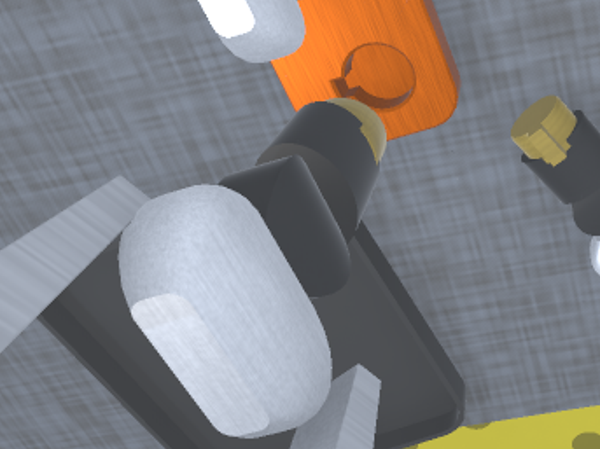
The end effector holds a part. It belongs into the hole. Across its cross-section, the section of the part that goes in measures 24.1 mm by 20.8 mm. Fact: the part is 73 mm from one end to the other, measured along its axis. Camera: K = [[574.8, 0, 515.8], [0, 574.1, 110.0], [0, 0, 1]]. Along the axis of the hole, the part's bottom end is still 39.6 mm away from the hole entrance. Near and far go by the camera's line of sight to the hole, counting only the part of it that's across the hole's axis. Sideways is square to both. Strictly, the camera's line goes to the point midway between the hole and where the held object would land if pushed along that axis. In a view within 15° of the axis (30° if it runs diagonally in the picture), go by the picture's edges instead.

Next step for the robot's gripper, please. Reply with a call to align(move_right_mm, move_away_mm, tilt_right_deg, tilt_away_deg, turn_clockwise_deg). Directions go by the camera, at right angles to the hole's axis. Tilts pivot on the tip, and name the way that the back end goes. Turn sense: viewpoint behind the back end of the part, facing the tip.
align(-0.3, -0.3, 0, 0, 0)
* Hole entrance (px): (378, 78)
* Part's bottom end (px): (346, 134)
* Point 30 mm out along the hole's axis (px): (354, 117)
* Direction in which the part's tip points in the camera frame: [-0.01, -0.40, 0.92]
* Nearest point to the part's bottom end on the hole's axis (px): (345, 132)
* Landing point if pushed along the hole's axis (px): (379, 79)
